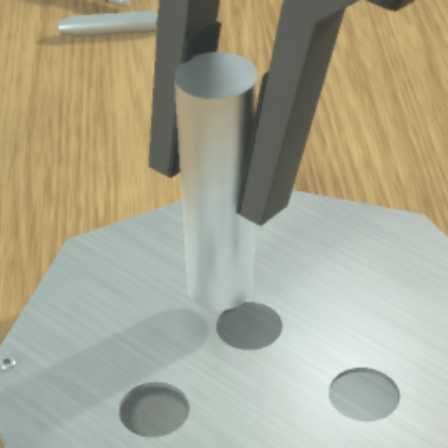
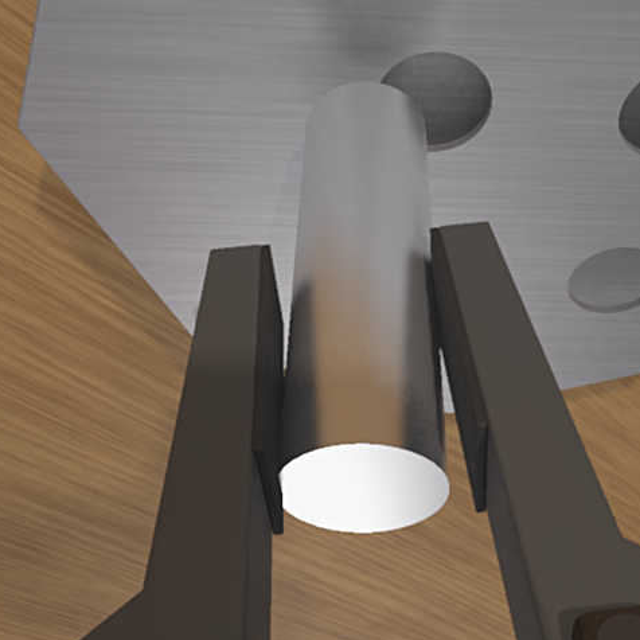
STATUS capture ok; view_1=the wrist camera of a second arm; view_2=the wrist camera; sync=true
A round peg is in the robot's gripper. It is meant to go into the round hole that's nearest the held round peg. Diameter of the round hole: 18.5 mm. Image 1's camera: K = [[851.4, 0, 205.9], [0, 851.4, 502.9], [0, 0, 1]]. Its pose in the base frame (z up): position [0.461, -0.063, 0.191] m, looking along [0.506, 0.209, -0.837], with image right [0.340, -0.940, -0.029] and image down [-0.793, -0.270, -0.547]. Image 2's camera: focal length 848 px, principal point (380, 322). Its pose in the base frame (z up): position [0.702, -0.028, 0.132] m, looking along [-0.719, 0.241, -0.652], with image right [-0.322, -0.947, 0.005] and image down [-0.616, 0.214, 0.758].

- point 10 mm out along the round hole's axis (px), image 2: (436, 144)
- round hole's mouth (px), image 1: (249, 325)
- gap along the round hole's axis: 0.8 cm
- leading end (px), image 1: (220, 286)
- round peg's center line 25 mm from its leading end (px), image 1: (218, 211)
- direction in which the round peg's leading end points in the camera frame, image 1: [0.03, 0.55, 0.84]
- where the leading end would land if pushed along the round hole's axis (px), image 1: (220, 308)

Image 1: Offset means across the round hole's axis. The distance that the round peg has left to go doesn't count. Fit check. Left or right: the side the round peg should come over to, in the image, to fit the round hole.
Right
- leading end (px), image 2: (365, 133)

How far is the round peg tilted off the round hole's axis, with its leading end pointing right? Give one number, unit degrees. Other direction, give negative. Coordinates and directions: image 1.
0
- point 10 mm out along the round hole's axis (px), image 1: (249, 298)
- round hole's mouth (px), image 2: (433, 104)

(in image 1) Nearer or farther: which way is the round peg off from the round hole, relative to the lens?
Farther

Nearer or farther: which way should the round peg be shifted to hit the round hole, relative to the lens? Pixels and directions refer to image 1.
Nearer

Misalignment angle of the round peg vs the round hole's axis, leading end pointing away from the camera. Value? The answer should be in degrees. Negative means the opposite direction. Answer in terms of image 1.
0

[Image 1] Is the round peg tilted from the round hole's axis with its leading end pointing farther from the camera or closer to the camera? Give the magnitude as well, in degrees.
0°
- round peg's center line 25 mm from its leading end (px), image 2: (364, 251)
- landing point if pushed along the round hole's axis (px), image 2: (365, 101)
